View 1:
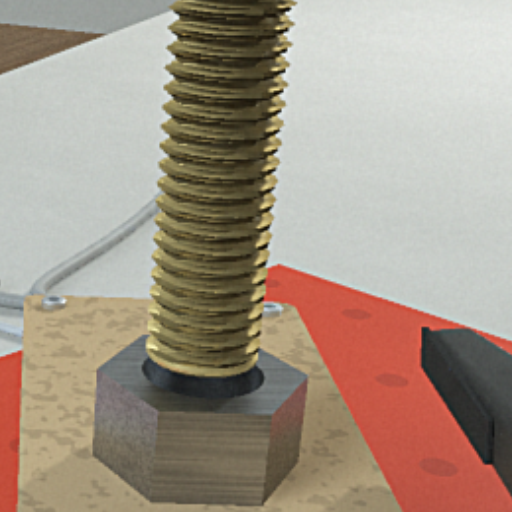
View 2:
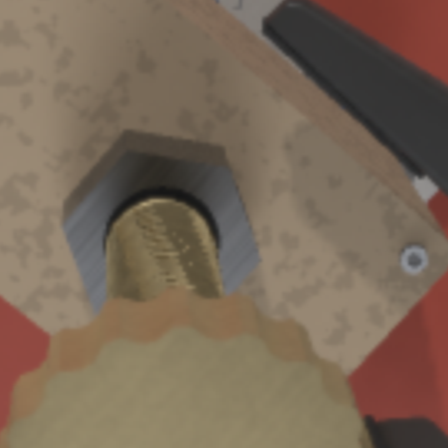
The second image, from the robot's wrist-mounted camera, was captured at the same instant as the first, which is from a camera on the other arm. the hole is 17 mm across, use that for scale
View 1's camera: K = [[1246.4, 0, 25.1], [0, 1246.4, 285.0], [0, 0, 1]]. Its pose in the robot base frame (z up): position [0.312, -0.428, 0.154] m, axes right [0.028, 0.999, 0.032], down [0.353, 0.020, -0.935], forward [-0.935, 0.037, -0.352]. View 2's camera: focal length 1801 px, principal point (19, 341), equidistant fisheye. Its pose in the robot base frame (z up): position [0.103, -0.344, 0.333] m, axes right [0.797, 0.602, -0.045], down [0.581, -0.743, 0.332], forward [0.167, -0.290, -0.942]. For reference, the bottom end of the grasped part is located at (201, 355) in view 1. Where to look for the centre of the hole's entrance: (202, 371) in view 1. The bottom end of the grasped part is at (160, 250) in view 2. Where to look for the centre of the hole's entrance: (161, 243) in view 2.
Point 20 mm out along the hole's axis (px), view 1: (215, 235)
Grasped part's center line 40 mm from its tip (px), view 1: (226, 68)
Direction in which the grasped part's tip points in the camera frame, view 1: [-0.03, 0.94, 0.35]
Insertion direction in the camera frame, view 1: [-0.03, 0.94, 0.35]
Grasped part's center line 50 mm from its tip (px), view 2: (173, 372)
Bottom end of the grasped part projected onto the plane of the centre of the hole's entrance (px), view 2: (160, 245)
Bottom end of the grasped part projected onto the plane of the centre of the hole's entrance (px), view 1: (200, 371)
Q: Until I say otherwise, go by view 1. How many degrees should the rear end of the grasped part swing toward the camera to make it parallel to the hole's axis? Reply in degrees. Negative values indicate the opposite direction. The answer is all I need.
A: -0.1
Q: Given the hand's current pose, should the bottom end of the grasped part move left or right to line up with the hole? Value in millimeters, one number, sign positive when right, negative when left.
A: 0.4
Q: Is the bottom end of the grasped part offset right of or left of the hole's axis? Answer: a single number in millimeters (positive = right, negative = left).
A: -0.4
